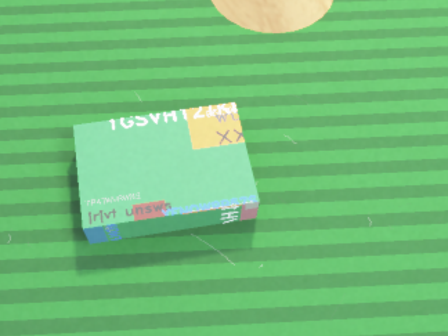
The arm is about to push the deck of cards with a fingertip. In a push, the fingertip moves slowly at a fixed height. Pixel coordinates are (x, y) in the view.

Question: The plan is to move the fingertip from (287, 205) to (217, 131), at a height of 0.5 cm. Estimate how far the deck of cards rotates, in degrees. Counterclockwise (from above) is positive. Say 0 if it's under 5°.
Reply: 18
